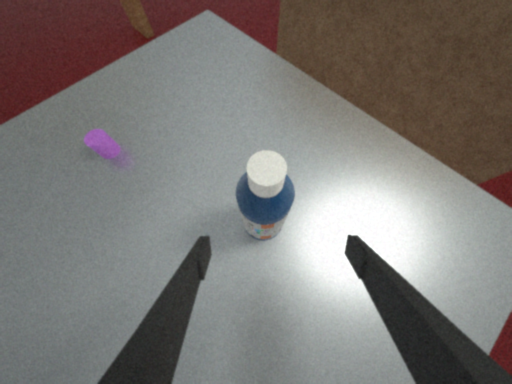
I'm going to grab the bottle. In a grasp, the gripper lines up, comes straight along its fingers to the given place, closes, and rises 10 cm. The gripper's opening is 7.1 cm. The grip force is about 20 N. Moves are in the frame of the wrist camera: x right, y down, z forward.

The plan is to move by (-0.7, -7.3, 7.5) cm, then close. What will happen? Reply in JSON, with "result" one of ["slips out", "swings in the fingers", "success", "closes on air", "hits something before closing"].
{"result": "success"}
